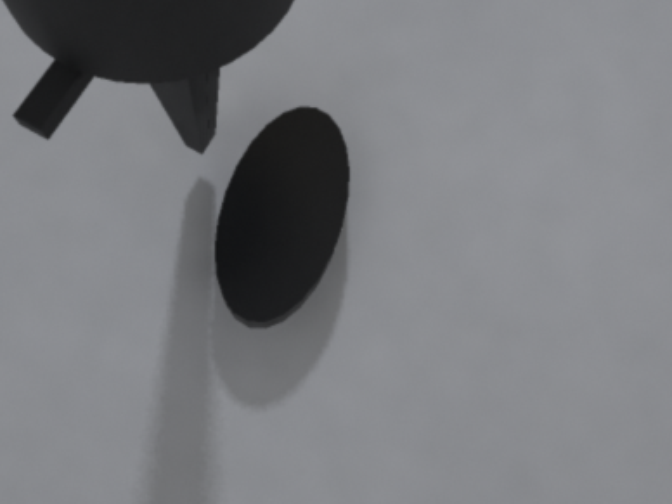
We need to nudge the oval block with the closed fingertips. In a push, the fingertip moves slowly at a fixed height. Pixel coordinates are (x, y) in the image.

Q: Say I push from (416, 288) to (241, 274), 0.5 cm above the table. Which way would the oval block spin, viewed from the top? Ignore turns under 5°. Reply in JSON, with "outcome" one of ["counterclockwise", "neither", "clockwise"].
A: {"outcome": "clockwise"}
